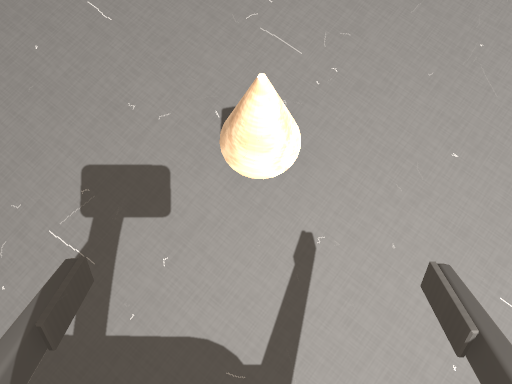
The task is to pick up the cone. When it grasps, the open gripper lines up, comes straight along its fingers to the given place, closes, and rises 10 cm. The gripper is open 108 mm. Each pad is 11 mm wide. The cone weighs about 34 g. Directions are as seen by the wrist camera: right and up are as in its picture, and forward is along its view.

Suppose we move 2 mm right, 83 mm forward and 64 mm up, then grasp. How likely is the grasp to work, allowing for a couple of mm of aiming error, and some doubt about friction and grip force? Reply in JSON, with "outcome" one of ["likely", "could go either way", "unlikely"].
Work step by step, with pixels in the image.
Open fingertips: (165, 123) and (354, 126)
Their height above the table: 25 mm
Way in: clear.
The fingers overlap it by 20 mm from their tips.
Width at the pads: 35 mm
Once gripped, the pads press on it about 25° from head-on.
Weight: about 34 g
Center of mass: (260, 127)
The pads can hold that.
Answer: {"outcome": "likely"}

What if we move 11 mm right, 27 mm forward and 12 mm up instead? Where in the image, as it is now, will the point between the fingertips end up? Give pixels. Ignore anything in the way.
(284, 226)

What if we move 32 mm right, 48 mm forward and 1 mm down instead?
(325, 247)

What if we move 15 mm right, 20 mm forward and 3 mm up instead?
(296, 251)
